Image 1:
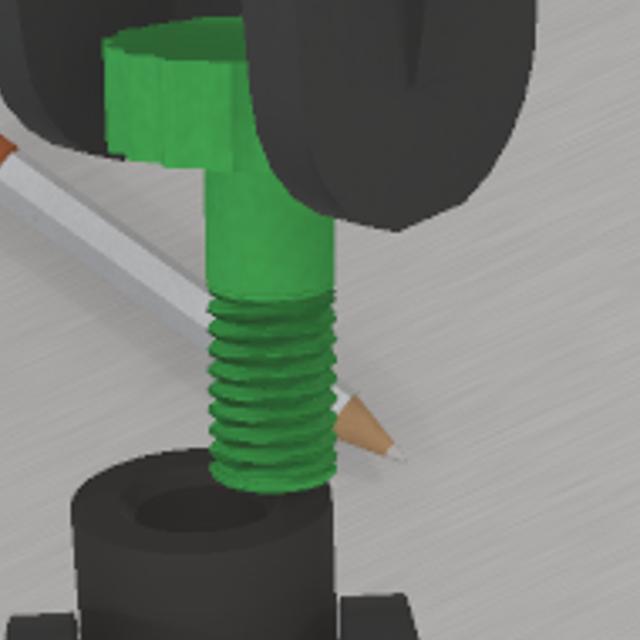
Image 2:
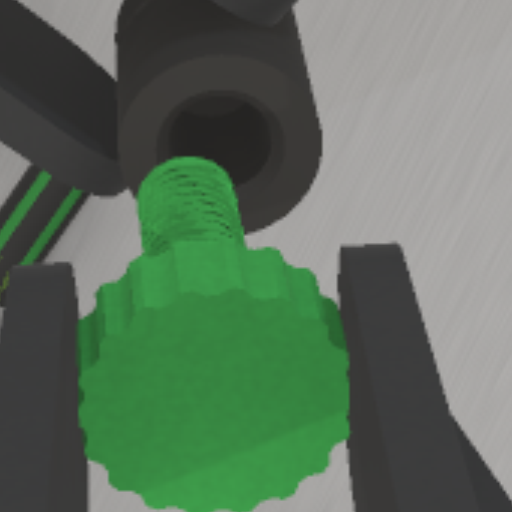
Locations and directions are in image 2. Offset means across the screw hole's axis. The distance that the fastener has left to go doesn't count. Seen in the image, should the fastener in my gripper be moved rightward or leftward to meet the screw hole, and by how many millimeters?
Rightward, 3.1 mm
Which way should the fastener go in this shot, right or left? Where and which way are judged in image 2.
It should go right.
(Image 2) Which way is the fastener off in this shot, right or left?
It's off to the left.
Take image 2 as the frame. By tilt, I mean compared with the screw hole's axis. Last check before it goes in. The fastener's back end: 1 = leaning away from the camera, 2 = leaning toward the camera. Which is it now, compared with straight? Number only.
1
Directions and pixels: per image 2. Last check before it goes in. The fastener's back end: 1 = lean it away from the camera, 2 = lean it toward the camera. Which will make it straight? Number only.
2
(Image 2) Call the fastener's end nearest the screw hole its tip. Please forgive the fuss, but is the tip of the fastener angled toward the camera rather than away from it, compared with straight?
Yes
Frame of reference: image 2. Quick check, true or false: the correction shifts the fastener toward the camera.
True
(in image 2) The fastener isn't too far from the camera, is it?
Yes, it is.
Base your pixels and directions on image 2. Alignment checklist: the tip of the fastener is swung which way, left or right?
left
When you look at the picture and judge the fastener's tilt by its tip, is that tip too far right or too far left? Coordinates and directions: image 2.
The tip is too far left.
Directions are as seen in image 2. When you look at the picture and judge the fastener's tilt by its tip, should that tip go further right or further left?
The tip should go further right.
